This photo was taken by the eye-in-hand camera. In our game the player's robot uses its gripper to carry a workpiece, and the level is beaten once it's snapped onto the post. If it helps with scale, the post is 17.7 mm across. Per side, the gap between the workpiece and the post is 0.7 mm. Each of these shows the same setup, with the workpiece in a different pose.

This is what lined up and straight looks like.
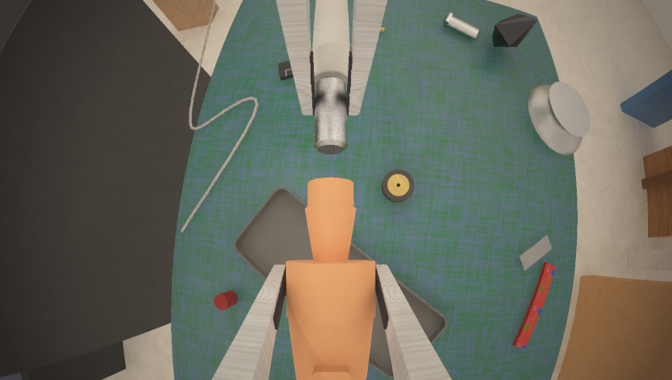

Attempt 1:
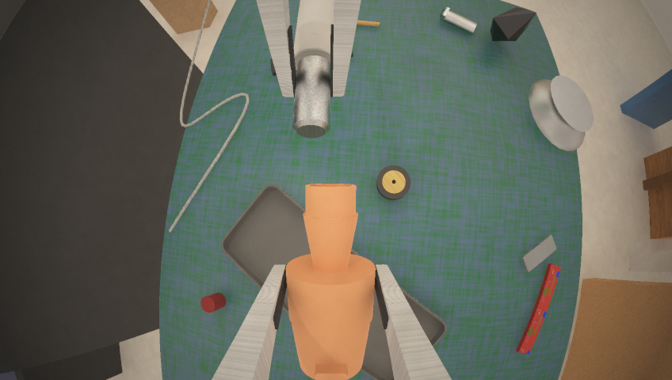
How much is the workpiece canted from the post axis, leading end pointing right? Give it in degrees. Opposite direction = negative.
-1

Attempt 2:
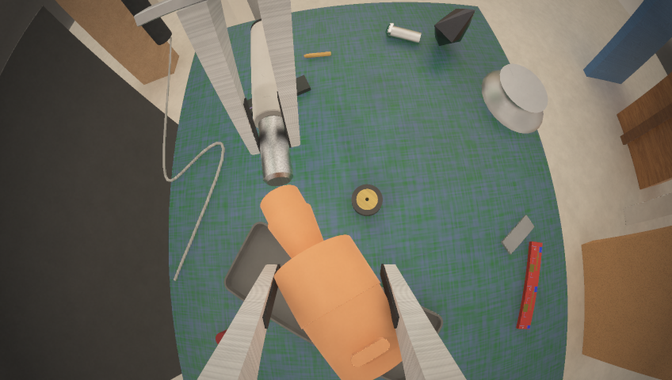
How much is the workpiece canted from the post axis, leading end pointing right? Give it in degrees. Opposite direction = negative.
-18

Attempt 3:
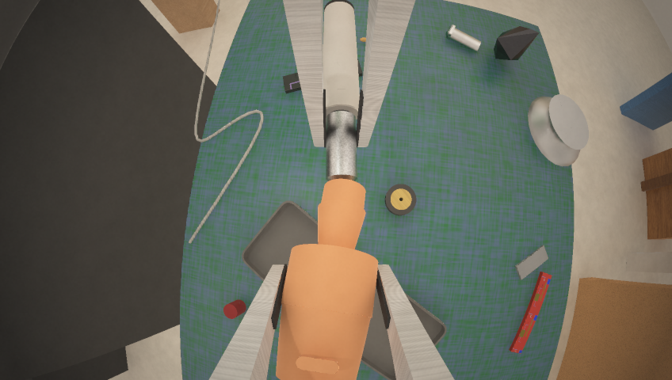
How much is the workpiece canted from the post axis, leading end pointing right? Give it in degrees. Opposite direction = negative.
8

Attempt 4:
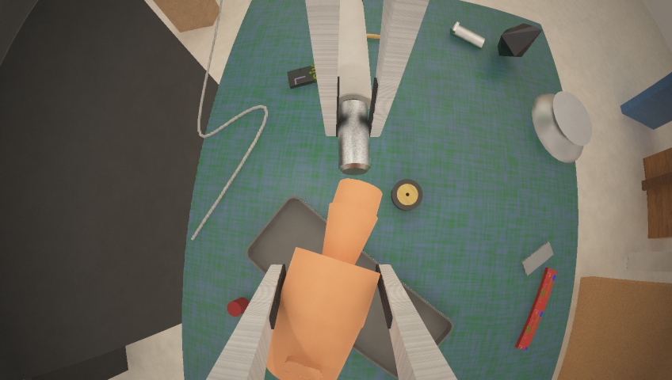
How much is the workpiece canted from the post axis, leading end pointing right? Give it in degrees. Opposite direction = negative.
18

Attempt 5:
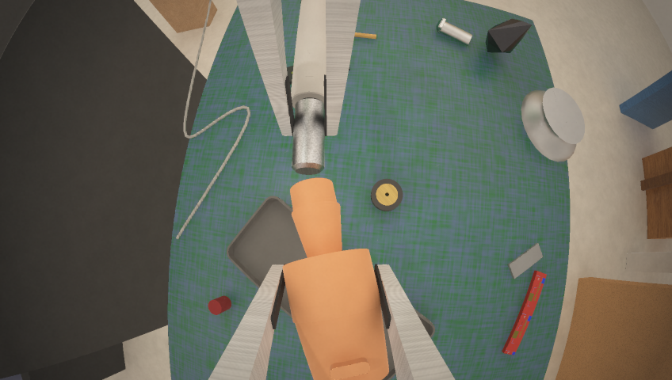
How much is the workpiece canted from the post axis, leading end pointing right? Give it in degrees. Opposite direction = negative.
-11

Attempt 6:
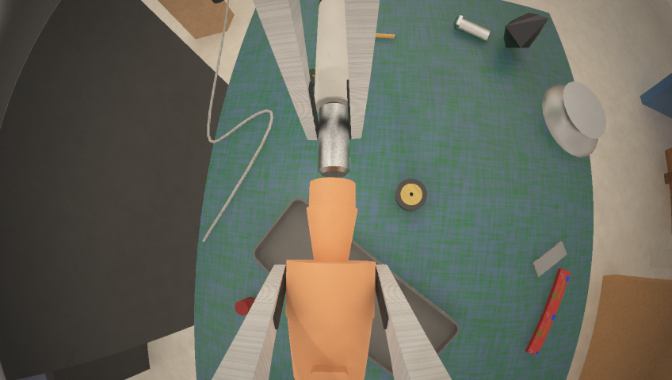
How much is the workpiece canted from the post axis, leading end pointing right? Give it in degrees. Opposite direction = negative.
1

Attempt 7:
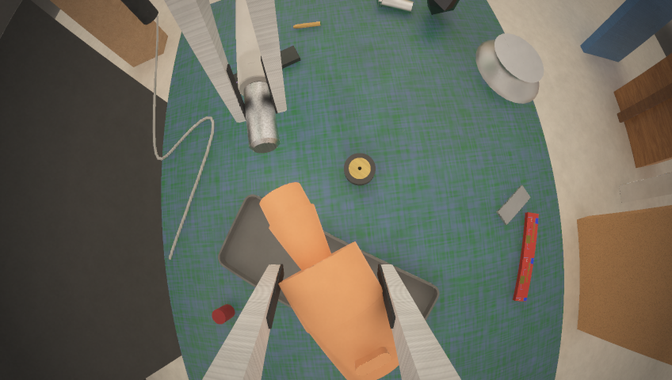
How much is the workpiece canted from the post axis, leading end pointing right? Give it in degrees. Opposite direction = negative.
-16
